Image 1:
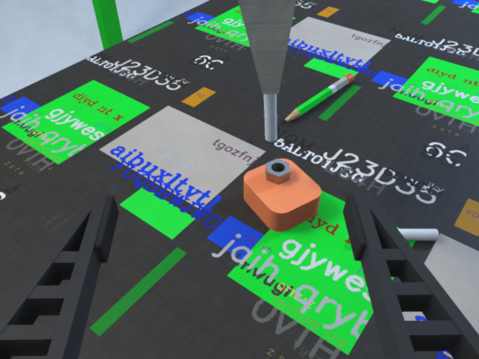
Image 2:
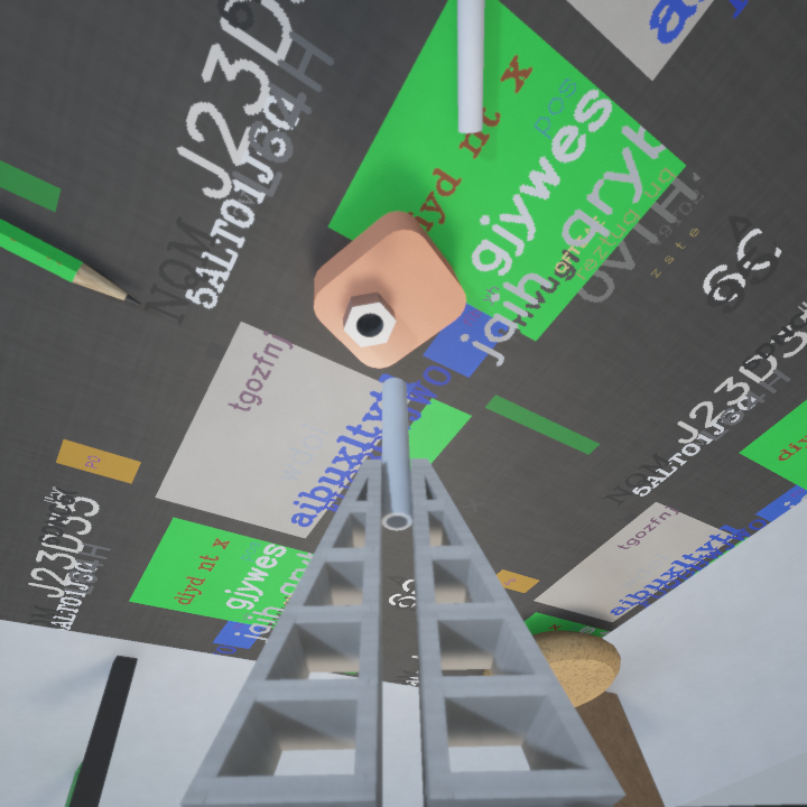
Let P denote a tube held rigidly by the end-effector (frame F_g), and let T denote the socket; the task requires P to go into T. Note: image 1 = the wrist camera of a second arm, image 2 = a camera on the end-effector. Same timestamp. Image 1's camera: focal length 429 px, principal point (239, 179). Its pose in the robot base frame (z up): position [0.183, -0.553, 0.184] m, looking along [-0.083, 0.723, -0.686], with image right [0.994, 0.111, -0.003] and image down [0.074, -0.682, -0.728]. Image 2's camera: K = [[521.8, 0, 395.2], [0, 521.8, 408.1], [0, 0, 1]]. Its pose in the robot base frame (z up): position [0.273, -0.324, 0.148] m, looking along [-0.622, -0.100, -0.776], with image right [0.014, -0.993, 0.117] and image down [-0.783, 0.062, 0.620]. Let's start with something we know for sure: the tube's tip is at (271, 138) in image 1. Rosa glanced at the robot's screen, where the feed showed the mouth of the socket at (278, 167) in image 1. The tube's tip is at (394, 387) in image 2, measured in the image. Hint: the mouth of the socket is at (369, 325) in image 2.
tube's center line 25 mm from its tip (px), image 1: (270, 102)
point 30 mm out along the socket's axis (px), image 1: (280, 131)
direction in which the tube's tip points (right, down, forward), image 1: [0.07, 0.80, 0.60]
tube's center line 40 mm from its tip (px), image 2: (396, 490)
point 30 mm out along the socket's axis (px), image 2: (377, 375)
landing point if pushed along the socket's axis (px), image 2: (385, 339)
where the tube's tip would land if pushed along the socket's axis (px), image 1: (269, 171)
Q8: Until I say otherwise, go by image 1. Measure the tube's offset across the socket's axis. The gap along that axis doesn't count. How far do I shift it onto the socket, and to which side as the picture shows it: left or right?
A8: 5.8 mm to the right
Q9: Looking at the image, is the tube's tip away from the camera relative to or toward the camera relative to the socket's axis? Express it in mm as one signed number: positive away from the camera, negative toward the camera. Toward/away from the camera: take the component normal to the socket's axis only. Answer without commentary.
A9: -5.2
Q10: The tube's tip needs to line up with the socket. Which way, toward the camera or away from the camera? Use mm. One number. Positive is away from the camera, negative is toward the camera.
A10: 5.2
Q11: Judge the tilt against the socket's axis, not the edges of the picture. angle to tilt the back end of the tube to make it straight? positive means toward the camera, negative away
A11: +5.8°
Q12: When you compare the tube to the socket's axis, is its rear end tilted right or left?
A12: left
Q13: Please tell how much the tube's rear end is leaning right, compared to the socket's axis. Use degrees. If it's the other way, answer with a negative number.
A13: -4.2
